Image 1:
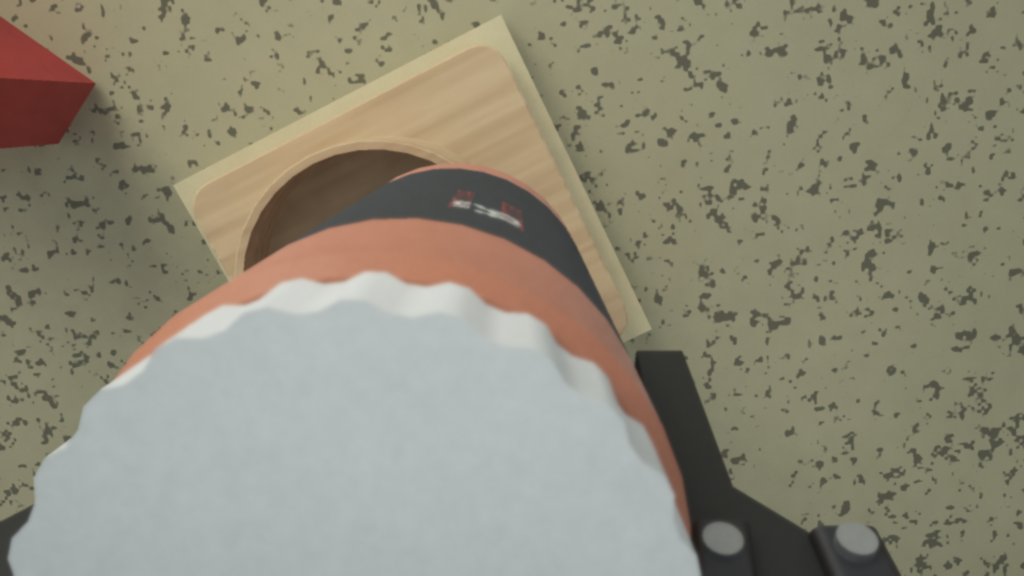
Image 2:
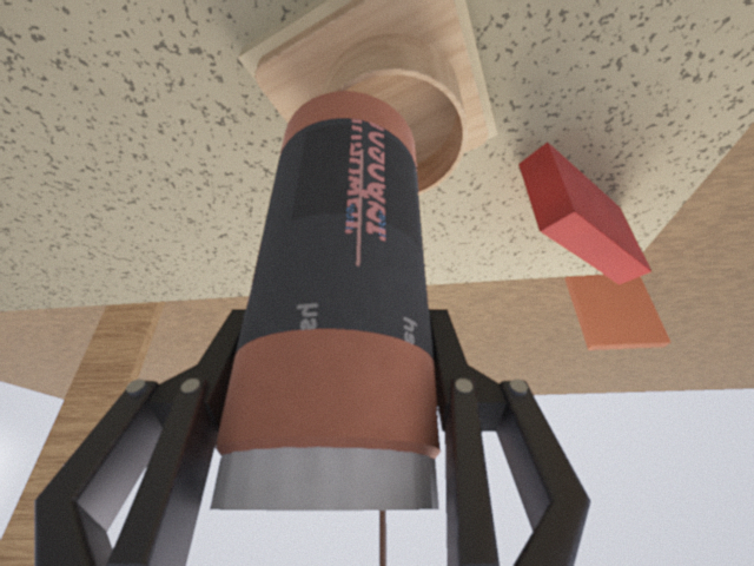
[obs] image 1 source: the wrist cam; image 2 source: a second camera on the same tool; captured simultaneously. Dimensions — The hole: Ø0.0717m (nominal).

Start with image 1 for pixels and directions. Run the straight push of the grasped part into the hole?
Not yet. Move the grasped part 21.0 mm left. Then guide it straight in.
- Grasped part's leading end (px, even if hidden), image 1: (457, 288)
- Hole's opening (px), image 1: (378, 286)
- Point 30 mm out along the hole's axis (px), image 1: (359, 312)
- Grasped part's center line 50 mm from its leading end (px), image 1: (442, 339)
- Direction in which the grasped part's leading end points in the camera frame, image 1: [0.00, -0.20, 0.98]
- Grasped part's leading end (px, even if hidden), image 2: (350, 152)
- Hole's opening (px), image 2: (391, 146)
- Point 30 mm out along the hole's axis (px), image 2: (392, 188)
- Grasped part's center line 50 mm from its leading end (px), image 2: (345, 228)
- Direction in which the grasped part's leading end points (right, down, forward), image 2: [0.00, -0.85, 0.53]
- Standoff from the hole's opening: 4.2 mm
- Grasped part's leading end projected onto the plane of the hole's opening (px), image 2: (350, 146)
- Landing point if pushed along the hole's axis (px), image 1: (458, 285)
